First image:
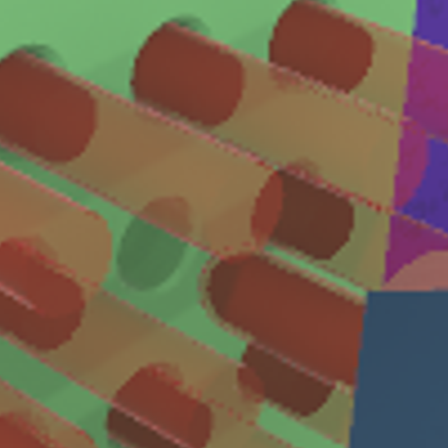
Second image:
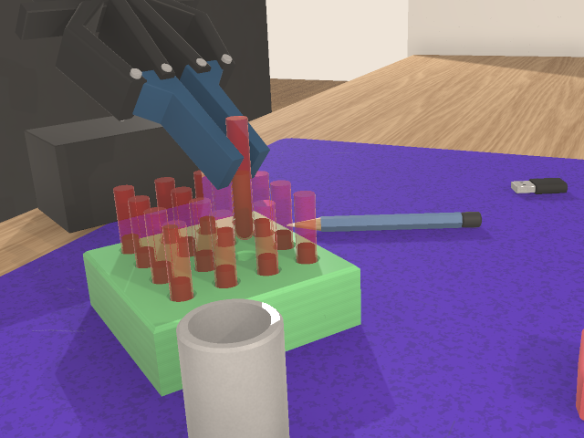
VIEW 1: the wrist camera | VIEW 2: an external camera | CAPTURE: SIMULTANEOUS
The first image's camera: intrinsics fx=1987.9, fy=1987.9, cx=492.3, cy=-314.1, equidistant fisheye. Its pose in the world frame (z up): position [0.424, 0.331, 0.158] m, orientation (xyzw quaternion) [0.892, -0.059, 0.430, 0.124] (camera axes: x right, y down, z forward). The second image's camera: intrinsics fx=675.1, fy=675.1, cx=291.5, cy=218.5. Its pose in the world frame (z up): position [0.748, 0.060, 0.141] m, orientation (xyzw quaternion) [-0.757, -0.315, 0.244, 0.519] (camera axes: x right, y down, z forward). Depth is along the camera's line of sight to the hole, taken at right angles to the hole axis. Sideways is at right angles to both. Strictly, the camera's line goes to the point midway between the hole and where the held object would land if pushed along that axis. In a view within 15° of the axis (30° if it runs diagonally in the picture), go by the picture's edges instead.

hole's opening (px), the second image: (245, 255)
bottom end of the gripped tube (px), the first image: (212, 273)
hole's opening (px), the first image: (159, 247)
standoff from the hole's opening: 8 mm
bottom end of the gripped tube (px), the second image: (245, 239)
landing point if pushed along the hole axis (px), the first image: (159, 247)
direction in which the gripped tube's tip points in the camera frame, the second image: [0.04, 0.94, 0.34]
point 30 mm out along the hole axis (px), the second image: (241, 189)
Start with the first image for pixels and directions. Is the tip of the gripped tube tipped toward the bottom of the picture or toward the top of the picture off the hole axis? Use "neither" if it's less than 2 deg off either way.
neither
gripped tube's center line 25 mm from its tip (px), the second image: (241, 183)
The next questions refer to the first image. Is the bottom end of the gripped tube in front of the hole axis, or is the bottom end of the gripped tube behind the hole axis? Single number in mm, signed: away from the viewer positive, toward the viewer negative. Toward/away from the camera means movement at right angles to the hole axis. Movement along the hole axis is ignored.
0
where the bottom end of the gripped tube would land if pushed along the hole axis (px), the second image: (246, 255)
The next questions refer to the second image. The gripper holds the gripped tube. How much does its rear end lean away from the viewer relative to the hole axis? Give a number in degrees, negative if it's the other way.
0
